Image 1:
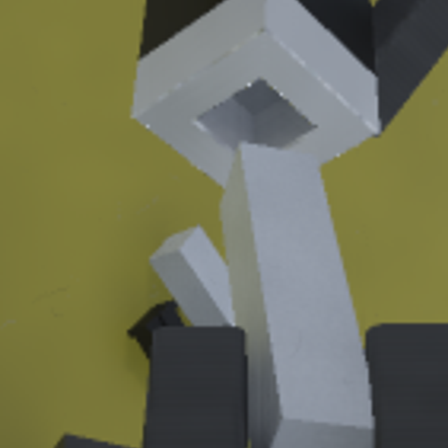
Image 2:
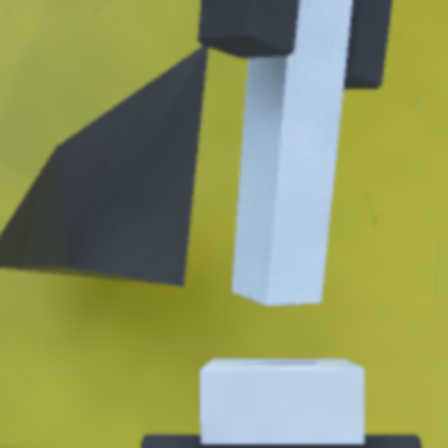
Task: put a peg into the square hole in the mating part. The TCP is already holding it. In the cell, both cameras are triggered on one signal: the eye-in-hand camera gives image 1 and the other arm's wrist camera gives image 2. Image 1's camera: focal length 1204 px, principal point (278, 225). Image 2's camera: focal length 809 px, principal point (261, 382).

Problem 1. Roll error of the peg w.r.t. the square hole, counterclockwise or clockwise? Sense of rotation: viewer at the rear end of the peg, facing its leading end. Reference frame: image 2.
Counterclockwise
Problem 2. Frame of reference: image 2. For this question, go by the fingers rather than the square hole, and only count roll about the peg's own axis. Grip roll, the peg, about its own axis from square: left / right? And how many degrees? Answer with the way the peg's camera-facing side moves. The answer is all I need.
Left, 16°
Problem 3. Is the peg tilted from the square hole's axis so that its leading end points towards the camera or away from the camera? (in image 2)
Away
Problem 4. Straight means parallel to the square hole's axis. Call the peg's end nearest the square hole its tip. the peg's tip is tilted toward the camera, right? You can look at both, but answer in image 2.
no
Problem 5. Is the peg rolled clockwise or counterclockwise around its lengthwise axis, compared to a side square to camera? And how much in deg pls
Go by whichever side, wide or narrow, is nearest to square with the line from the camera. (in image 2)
Counterclockwise, 35°
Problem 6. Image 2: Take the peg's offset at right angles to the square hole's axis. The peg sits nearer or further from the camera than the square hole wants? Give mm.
Nearer, 2 mm.
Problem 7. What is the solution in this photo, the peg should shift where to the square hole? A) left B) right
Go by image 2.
B
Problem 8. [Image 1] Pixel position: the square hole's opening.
(256, 125)
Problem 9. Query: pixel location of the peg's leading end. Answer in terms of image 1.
(267, 180)
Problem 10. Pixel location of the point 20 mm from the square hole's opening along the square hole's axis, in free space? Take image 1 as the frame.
(253, 230)
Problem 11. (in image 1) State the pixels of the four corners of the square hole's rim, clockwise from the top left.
(195, 121), (260, 80), (316, 129), (252, 167)
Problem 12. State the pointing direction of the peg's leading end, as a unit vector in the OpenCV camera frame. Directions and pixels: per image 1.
[-0.11, -0.60, 0.80]
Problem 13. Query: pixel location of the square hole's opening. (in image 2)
(280, 363)
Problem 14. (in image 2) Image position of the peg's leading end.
(276, 296)
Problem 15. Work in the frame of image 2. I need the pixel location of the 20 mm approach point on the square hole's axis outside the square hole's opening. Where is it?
(280, 246)
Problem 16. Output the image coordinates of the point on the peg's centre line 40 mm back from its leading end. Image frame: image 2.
(297, 43)
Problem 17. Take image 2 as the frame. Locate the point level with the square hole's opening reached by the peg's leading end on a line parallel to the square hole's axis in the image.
(275, 363)
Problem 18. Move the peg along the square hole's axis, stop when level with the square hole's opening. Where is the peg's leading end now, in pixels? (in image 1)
(268, 123)
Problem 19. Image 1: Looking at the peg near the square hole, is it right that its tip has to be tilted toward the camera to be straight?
Yes
